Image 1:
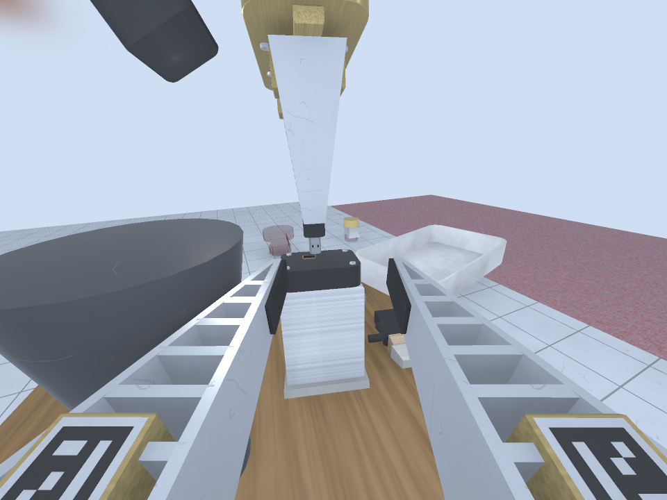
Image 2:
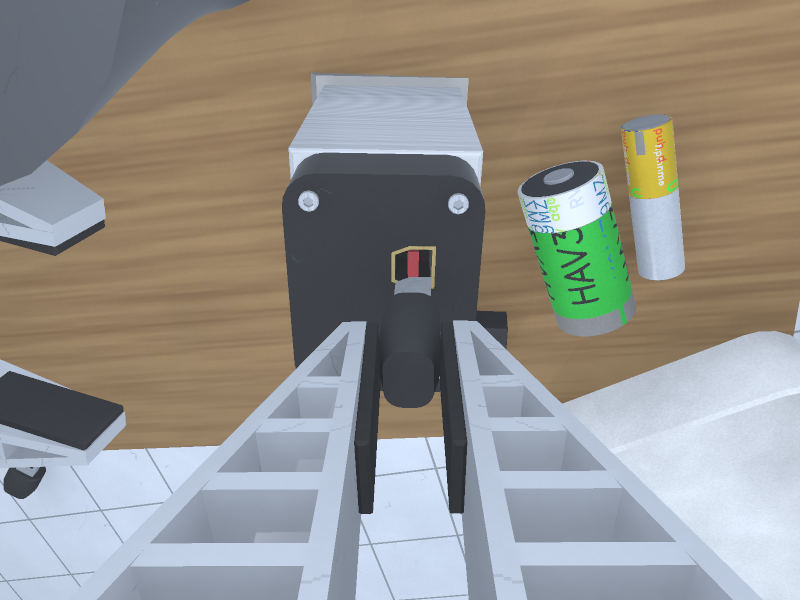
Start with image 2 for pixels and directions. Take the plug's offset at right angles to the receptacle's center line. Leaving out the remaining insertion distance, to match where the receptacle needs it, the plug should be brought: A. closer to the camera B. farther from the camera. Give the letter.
A
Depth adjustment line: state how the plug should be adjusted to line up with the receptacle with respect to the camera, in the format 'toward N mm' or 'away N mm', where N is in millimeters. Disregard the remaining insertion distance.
toward 4.5 mm
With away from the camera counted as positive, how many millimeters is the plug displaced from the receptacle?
4.5 mm
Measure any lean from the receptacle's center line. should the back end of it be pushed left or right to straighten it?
right
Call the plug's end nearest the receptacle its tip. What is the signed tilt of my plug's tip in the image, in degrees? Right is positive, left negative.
2°
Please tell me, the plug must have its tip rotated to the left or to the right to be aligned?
To the left.
